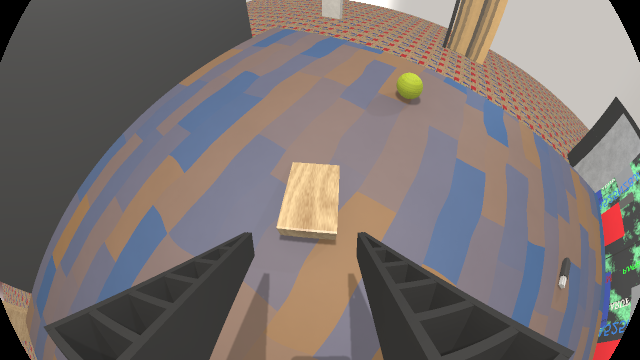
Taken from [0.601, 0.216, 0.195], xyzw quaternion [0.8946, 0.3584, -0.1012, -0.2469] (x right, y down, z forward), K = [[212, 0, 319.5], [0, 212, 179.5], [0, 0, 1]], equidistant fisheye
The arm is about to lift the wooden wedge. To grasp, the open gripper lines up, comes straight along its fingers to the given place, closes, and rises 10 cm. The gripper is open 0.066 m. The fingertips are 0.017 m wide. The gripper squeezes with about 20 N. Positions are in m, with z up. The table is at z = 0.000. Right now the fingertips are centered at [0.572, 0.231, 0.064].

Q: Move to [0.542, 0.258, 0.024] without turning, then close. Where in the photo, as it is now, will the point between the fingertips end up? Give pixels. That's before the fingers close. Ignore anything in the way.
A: [305, 211]

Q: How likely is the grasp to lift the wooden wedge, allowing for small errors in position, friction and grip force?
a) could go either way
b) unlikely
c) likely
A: a

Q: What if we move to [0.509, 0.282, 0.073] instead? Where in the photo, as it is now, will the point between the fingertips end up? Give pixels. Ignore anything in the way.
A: [294, 138]

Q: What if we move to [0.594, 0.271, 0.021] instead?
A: [360, 240]

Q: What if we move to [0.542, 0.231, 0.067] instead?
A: [272, 213]

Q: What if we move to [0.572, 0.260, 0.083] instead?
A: [337, 203]
